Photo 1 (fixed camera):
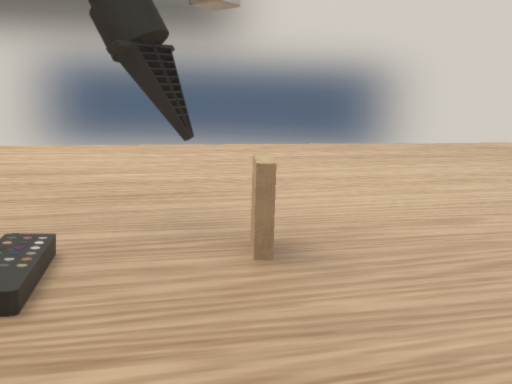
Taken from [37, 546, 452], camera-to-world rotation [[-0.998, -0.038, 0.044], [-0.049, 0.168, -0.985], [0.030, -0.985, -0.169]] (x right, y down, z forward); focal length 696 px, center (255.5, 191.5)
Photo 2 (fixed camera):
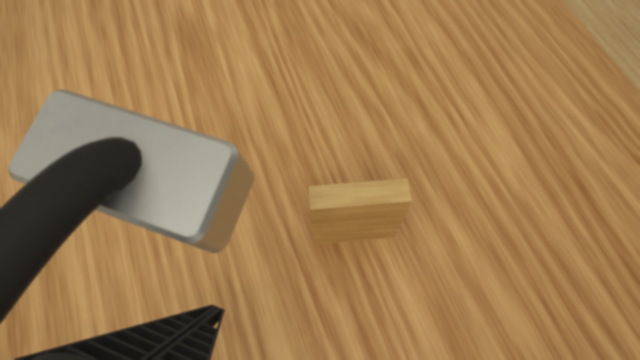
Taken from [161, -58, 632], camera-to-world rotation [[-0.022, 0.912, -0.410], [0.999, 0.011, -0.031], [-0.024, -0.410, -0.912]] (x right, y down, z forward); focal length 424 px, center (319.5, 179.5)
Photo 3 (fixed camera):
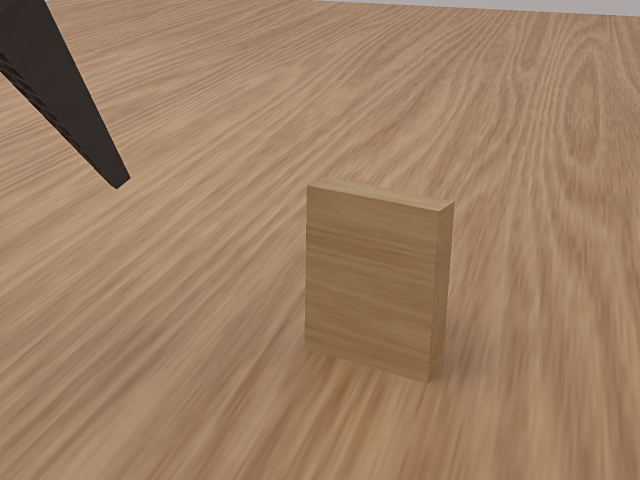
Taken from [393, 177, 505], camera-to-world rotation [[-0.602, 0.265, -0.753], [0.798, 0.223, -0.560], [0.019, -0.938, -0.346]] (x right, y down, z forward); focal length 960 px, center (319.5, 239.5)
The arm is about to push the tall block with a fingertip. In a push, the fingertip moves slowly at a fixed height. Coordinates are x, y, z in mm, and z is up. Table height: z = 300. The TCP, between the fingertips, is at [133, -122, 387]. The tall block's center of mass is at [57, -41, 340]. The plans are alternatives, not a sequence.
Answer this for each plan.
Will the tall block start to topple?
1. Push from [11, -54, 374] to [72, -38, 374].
Yes.
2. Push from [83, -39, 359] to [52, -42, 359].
Yes.
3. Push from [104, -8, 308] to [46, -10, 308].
No.
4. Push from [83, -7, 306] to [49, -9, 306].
No.
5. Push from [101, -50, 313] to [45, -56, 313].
No.
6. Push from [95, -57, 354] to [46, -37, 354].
Yes.
